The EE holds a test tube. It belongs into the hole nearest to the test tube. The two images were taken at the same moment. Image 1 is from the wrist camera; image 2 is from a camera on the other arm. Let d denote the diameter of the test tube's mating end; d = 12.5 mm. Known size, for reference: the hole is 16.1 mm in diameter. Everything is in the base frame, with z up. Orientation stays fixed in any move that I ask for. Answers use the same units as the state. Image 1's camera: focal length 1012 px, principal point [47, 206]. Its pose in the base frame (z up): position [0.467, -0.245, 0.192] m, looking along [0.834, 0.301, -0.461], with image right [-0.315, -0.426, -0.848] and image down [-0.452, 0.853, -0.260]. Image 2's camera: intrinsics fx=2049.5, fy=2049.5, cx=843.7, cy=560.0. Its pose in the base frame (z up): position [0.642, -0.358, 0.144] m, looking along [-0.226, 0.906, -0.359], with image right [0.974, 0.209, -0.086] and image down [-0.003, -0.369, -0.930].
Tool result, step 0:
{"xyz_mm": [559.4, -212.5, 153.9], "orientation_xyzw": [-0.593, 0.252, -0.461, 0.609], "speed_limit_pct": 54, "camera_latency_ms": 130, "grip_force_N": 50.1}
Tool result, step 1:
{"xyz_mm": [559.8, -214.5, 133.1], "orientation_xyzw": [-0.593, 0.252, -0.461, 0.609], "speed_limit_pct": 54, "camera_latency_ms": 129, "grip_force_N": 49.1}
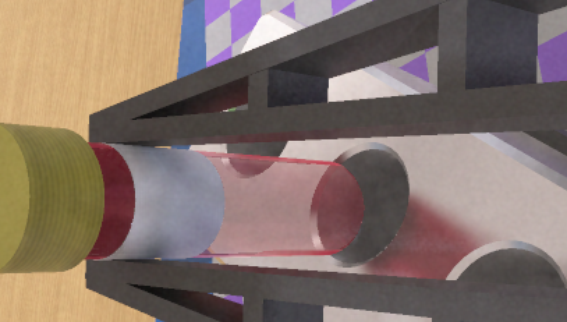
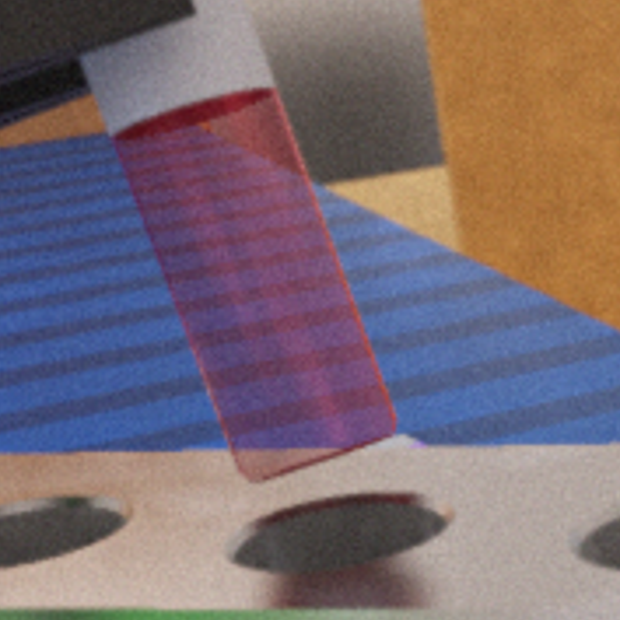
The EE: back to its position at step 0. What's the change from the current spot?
[-0.4, 2.0, 20.8]
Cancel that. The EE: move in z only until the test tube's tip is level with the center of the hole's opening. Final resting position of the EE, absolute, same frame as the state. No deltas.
[559.8, -214.5, 127.8]
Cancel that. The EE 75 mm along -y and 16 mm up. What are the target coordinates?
[559.8, -289.5, 149.1]
